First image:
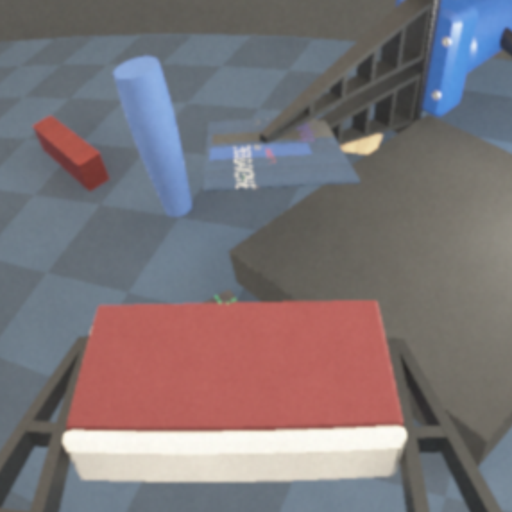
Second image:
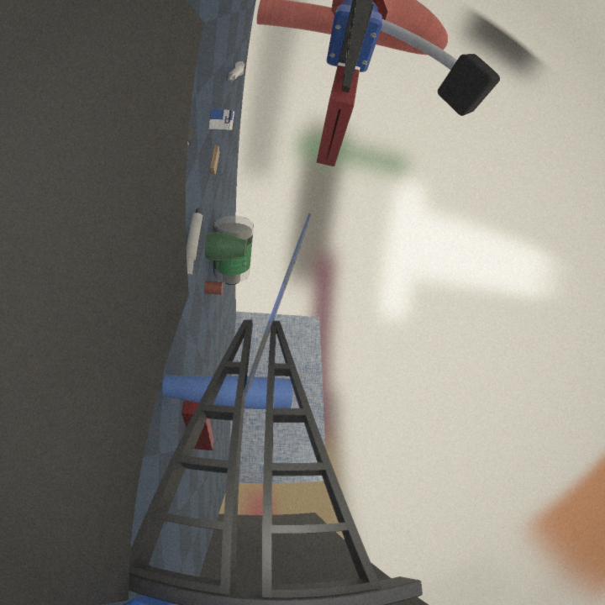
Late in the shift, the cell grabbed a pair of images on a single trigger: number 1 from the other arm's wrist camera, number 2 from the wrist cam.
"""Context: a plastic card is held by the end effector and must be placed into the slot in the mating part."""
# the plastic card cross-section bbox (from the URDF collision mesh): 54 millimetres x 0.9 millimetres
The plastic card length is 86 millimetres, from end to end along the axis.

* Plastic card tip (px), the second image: [305, 230]
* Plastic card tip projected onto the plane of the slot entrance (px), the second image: [328, 123]
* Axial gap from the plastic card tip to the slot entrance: 72 mm
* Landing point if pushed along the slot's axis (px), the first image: [291, 336]
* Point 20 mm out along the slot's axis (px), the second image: [327, 161]

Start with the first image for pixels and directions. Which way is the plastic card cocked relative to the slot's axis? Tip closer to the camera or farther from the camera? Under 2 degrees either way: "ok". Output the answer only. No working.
Closer

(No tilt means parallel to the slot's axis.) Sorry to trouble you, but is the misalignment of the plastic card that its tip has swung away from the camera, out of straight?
No

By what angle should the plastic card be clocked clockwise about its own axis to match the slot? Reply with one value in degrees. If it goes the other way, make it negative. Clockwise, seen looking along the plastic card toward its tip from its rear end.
-1

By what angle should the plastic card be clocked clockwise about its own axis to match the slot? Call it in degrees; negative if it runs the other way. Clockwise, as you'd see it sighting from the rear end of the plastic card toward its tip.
-1
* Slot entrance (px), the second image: [332, 137]

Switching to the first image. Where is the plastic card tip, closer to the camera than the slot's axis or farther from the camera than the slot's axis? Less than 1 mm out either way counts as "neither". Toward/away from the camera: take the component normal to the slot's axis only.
Farther

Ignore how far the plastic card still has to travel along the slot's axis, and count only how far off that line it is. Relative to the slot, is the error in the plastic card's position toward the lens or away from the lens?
Away from the lens
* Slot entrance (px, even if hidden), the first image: [237, 324]
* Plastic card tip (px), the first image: [282, 185]
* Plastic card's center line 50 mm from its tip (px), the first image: [271, 142]

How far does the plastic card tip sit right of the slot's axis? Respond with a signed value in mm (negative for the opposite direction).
13
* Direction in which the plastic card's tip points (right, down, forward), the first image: [0.12, 0.54, -0.83]

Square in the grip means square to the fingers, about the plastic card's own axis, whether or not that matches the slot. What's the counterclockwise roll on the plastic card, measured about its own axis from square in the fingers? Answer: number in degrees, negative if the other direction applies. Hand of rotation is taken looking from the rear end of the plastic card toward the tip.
1
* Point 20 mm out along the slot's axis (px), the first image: [239, 272]

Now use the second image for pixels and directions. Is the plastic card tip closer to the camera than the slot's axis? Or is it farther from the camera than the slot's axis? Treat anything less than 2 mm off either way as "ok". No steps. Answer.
Closer

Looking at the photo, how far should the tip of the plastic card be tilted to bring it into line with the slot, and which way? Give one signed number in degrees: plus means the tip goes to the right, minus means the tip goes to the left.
-9°

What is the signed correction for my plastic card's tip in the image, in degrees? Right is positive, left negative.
-9°
